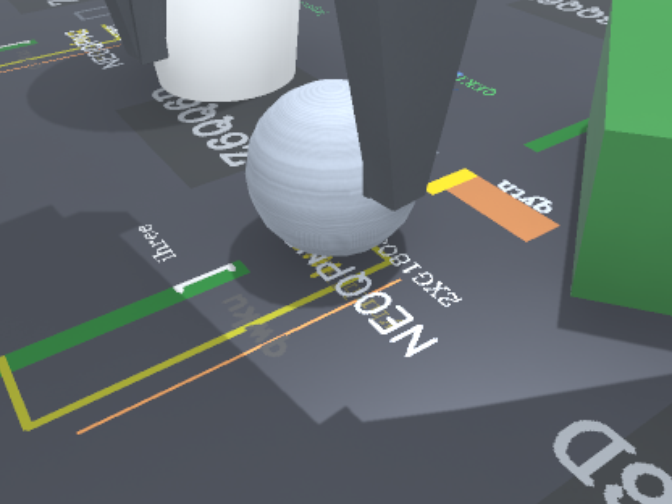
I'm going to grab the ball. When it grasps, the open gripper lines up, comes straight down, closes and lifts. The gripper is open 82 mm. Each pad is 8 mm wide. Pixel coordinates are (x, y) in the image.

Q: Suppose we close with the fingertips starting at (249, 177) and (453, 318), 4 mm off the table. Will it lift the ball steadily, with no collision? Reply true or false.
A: true
